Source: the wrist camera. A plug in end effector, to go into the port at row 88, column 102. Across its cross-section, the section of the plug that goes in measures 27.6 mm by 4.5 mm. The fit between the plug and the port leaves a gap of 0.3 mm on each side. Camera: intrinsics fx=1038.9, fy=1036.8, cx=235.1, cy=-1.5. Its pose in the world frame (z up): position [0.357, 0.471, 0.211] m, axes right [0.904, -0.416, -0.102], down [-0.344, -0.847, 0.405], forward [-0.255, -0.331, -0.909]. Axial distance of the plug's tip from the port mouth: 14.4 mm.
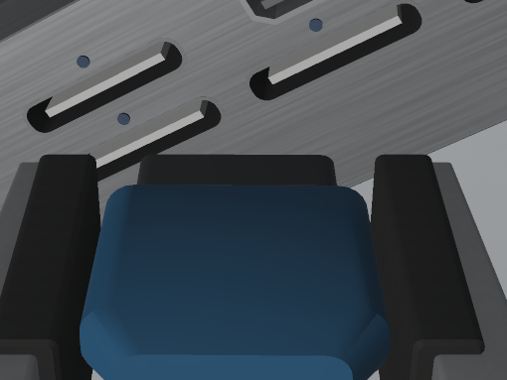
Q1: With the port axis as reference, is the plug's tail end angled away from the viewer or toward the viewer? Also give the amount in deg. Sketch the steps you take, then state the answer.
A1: If it were straight, the plug would be seen about 34° from end-on
It's seen about 32° from end-on
Its tail end leans 34 - 32 = 2° toward the viewer, so its tip points away from the viewer
Final answer: Toward, 2°

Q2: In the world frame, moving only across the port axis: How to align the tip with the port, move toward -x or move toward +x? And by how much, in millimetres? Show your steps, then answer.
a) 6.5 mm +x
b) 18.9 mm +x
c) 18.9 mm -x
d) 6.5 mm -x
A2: Move to the right ≈ -22.6 mm, along [0.75, -0.66, 0.00]
Move away from the viewer ≈ 2.9 mm, along [-0.66, -0.75, 0.00]
x: -22.6 × 0.75 + 2.9 × -0.66 = -18.9 mm
Final answer: c

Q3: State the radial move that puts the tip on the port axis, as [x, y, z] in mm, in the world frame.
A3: [-18.9, 12.7, 0.0]

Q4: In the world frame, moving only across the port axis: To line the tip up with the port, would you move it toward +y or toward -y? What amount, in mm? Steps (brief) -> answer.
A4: Move to the right ≈ -22.6 mm, along [0.75, -0.66, 0.00]
Move away from the viewer ≈ 2.9 mm, along [-0.66, -0.75, 0.00]
y: -22.6 × -0.66 + 2.9 × -0.75 = 12.7 mm
Final answer: +y, 12.7 mm

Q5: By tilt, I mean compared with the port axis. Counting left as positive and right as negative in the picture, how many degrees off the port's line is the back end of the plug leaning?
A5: -5°

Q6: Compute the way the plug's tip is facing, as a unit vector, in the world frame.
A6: [-0.09, 0.03, -1.00]

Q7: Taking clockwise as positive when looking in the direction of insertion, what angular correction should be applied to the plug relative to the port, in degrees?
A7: -31°

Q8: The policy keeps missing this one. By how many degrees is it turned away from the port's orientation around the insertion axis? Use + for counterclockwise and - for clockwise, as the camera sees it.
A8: -31°
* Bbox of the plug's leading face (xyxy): [140, 153, 333, 181]
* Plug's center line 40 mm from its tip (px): (234, 369)
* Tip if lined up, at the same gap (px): (80, 136)
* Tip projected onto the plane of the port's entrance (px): (246, 116)
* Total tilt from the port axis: 5°
